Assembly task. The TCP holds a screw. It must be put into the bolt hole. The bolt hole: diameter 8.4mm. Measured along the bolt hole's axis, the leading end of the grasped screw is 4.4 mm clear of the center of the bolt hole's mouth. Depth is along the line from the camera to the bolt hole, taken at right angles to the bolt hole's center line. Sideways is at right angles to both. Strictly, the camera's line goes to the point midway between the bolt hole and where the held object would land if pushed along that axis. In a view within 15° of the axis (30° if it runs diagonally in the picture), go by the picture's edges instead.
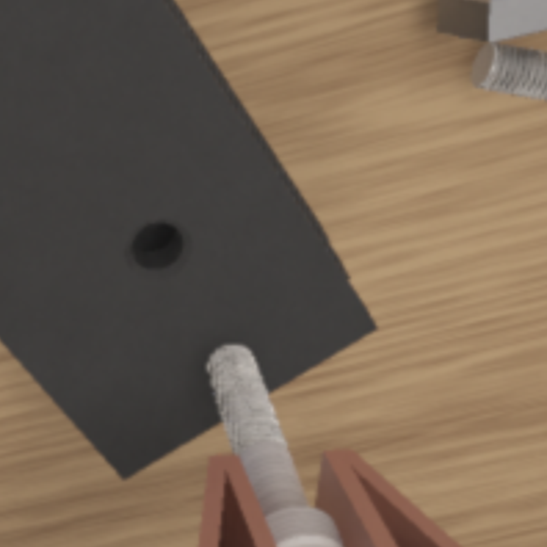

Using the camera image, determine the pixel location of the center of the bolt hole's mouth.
(158, 249)
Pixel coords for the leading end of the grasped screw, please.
(230, 364)
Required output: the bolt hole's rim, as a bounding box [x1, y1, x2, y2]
[132, 225, 184, 273]
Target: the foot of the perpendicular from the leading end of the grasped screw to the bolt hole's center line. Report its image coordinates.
(162, 262)
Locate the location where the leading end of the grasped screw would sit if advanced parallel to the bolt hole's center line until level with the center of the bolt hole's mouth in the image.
(225, 350)
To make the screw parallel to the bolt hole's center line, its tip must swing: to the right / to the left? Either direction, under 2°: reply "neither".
neither
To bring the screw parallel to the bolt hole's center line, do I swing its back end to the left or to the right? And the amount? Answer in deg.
0.0°
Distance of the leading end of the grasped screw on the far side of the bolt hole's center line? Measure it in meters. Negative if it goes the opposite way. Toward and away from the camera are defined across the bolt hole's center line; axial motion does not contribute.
0.023
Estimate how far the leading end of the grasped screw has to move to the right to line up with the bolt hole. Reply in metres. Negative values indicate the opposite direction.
-0.005
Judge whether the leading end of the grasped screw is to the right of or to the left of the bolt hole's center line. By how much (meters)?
Right, 0.005 m
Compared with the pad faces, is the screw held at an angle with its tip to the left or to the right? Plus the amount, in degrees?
0.0°
